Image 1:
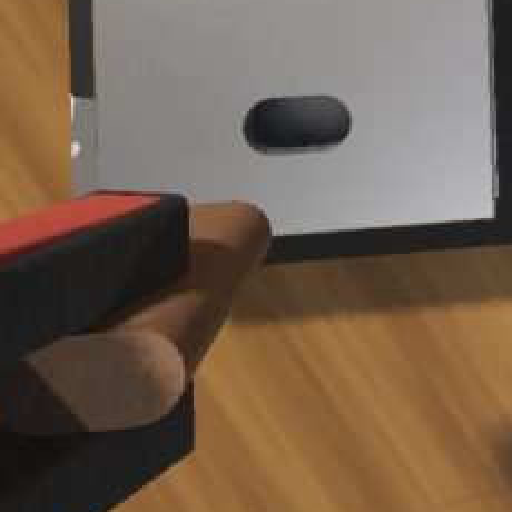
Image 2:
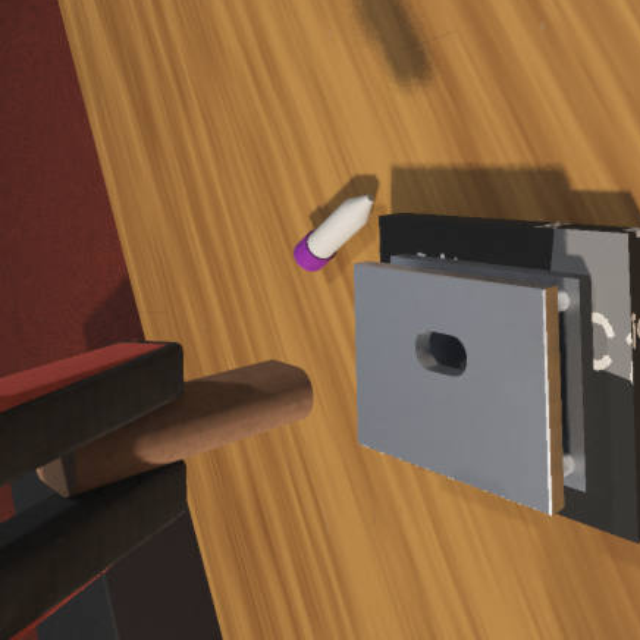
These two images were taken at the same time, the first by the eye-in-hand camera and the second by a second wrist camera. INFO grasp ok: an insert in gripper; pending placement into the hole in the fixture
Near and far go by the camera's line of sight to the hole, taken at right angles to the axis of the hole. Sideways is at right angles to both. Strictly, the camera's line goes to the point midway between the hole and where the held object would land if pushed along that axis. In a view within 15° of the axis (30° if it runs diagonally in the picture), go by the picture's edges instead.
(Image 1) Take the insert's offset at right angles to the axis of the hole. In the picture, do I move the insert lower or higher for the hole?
Move it higher in the picture.

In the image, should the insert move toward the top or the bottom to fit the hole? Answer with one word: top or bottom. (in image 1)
top

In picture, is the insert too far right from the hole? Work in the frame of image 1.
No

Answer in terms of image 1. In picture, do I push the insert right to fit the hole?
Yes

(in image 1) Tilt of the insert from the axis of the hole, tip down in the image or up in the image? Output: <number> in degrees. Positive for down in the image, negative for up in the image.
-1

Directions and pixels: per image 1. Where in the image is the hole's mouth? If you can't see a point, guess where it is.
(297,125)

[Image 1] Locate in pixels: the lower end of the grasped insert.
(202,239)

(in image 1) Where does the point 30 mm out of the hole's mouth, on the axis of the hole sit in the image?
(255,170)

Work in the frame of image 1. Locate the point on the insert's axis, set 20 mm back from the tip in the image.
(154,299)

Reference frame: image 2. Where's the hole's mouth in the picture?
(440,353)

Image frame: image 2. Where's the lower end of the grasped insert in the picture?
(286,388)

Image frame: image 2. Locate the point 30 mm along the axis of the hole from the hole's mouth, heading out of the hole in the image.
(339,388)

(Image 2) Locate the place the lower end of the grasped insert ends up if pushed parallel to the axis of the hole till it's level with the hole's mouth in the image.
(449,335)

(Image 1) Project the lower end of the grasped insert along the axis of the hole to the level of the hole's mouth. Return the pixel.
(277,154)
